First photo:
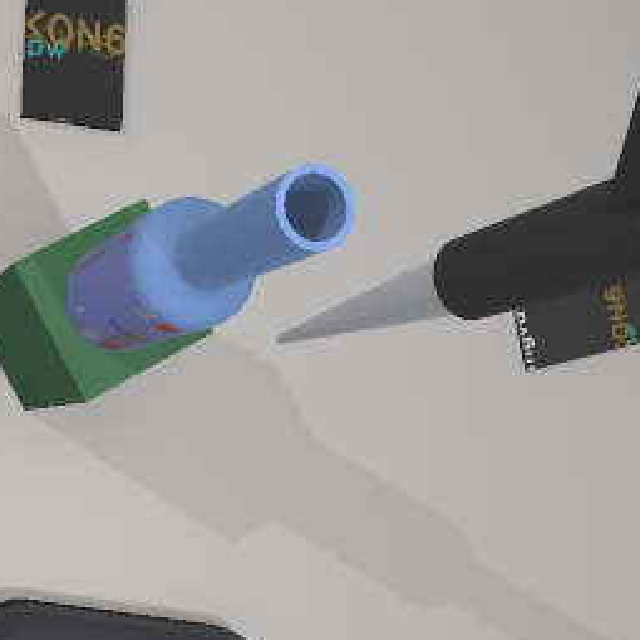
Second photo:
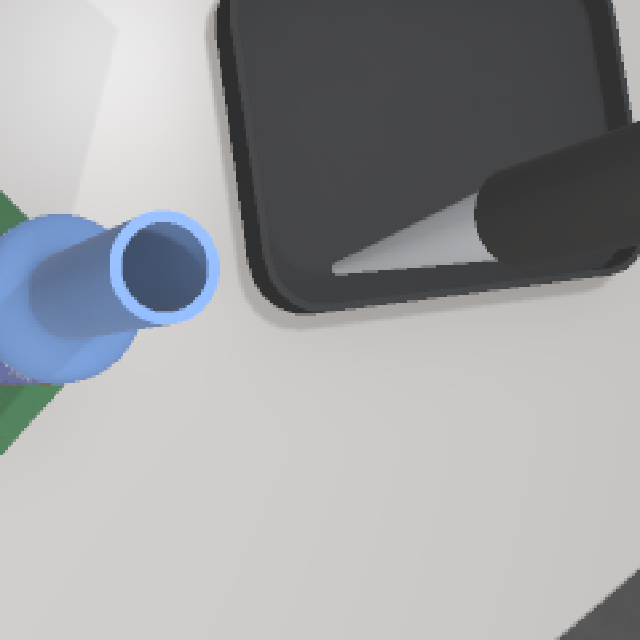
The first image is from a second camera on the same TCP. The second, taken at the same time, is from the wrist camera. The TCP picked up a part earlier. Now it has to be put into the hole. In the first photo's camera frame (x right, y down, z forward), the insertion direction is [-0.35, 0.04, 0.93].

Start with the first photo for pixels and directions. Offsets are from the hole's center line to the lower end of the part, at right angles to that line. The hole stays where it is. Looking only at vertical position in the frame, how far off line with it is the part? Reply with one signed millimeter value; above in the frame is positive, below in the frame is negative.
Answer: -20 mm
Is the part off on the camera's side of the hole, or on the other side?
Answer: the camera's side
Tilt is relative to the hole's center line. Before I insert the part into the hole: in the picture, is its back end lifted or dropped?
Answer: Lifted
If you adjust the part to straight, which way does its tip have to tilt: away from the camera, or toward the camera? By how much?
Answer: Away from the camera, 3 degrees
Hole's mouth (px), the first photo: [315, 207]
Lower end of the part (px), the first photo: [279, 339]
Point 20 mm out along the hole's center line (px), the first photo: [369, 183]
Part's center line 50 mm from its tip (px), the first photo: [442, 287]
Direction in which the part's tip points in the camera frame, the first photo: [-0.38, 0.09, 0.92]
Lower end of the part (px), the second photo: [337, 268]
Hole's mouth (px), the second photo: [165, 267]
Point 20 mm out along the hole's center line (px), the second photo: [211, 253]
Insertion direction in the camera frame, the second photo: [-0.28, 0.00, 0.96]
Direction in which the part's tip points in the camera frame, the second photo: [-0.22, 0.02, 0.98]
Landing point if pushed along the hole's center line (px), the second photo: [333, 269]
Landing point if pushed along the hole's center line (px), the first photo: [277, 340]
